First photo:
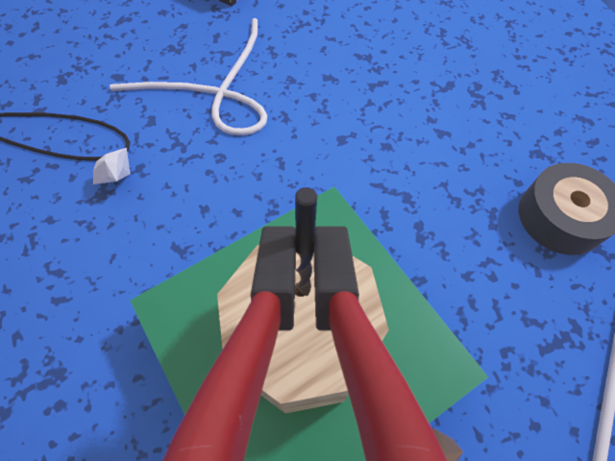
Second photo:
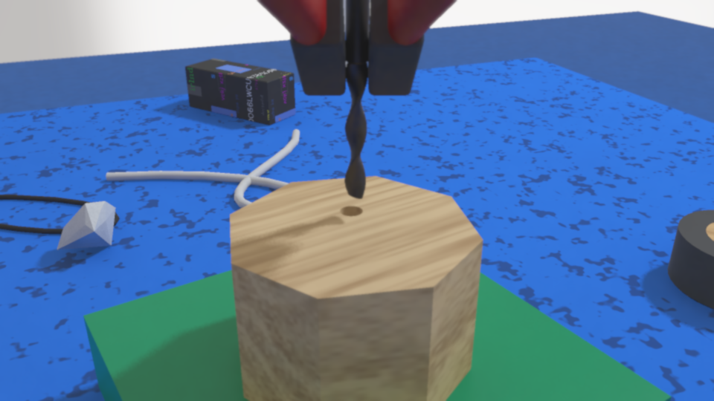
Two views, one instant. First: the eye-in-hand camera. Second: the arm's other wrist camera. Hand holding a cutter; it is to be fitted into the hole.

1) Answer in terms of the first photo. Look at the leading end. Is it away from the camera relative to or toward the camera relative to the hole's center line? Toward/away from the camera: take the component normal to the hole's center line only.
toward
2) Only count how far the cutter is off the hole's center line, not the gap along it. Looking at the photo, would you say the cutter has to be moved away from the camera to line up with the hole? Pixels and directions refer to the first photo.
Yes
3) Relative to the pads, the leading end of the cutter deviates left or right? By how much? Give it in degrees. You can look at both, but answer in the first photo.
left, 1 degree
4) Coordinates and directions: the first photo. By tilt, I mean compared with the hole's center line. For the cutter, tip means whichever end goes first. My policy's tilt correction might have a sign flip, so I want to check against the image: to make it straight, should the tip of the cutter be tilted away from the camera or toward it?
The tip should be tilted away from the camera.
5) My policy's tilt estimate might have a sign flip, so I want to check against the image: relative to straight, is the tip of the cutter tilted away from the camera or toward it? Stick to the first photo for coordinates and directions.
The tip is tilted toward the camera.
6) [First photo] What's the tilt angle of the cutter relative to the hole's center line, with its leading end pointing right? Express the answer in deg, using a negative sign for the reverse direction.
-1
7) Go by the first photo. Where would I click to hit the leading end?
(303, 290)
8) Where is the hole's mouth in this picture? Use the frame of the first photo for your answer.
(300, 289)
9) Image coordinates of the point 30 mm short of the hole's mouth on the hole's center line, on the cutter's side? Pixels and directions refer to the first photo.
(300, 257)
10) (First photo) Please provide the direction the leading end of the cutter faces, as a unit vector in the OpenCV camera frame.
[-0.01, 0.50, 0.86]
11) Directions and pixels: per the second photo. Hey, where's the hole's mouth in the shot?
(351, 211)
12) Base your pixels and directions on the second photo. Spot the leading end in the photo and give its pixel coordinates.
(355, 195)
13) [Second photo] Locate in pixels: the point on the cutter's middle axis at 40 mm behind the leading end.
(357, 34)
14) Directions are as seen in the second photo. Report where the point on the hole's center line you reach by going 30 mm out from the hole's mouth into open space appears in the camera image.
(350, 99)
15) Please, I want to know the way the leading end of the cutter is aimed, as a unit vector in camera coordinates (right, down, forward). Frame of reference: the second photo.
[-0.01, 0.92, 0.40]
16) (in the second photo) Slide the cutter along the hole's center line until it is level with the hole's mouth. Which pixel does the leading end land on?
(355, 215)
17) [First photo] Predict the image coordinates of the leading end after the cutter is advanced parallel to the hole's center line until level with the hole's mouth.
(303, 295)
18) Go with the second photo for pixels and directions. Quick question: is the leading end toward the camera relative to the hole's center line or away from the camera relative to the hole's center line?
toward
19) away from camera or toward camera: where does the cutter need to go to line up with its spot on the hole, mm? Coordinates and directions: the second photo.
away from camera, 2.3 mm
